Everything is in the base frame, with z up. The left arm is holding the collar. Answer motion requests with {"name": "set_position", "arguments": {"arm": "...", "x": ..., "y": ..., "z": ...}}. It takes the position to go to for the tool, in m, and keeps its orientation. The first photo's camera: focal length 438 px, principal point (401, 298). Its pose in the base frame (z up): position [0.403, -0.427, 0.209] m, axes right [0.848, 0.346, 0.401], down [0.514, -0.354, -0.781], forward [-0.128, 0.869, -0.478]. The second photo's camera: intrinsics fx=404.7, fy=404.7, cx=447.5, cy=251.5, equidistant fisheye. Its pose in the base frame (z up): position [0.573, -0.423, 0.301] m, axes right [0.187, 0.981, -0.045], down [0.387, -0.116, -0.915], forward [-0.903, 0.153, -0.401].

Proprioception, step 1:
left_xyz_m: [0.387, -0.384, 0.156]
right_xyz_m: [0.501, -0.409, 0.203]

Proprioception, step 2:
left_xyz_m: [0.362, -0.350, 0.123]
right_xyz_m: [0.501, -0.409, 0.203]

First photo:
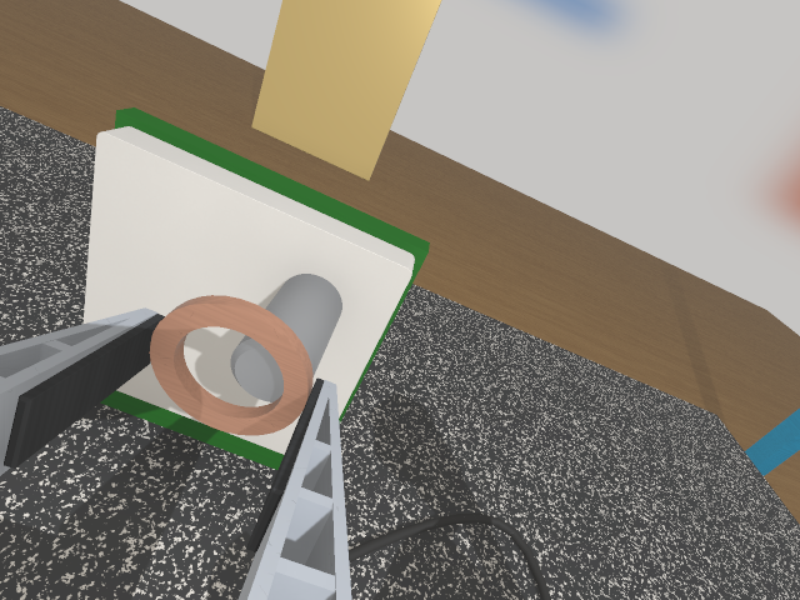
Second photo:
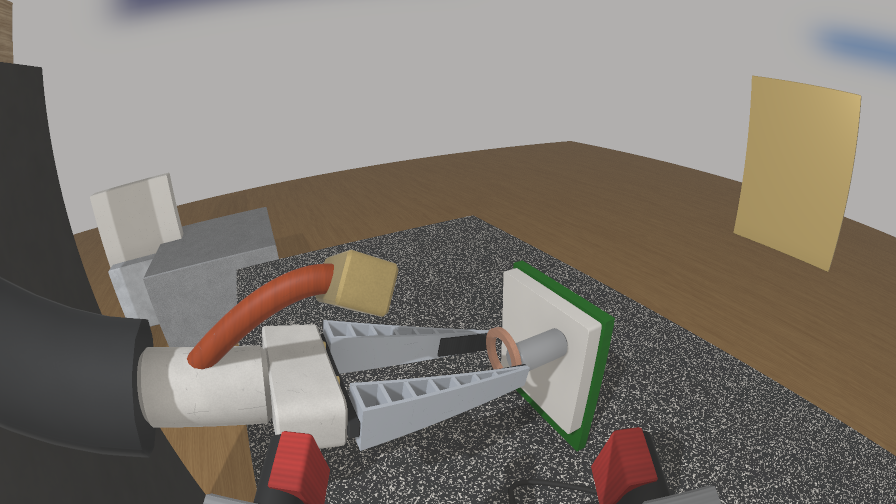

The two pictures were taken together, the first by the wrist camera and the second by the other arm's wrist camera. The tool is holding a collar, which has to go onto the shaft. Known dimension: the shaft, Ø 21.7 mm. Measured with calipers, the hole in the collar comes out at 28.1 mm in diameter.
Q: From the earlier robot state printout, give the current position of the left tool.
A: [0.362, -0.350, 0.123]
